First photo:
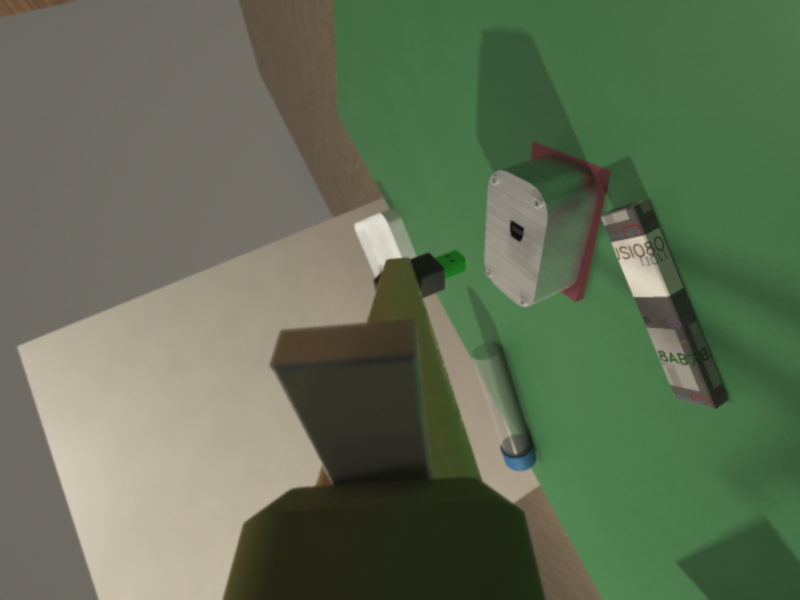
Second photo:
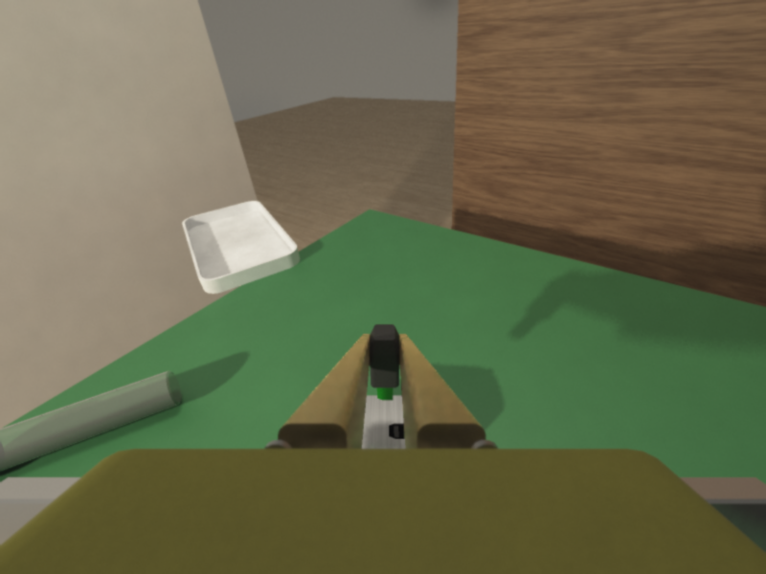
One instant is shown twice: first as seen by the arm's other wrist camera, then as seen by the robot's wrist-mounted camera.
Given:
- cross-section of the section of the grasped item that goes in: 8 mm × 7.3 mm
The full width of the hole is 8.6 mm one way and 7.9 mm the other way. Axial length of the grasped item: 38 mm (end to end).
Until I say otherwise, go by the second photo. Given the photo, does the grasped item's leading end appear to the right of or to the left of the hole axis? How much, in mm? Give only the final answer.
Left, 5.7 mm
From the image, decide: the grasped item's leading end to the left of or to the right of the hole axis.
Left
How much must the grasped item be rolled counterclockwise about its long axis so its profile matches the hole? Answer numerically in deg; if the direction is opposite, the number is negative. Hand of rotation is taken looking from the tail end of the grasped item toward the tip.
0.0
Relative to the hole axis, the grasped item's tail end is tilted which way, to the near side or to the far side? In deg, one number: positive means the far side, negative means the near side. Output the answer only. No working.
1.4
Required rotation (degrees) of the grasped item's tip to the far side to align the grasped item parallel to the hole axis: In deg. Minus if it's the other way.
1.4
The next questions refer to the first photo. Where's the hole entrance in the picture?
(516, 231)
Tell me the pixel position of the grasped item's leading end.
(461, 261)
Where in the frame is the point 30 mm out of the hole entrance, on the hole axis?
(457, 254)
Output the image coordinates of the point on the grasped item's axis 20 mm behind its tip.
(420, 277)
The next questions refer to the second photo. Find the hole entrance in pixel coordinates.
(396, 430)
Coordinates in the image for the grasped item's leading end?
(385, 393)
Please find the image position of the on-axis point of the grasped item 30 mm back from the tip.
(384, 347)
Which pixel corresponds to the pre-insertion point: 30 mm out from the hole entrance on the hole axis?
(397, 393)
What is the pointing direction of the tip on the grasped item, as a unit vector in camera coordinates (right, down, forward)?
[0.01, 0.84, 0.55]
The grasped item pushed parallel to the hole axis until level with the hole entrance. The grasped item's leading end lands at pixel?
(385, 427)
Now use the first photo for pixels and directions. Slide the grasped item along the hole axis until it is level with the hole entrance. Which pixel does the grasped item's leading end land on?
(512, 240)
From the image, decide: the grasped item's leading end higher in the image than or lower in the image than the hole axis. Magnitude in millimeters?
Lower, 3.0 mm
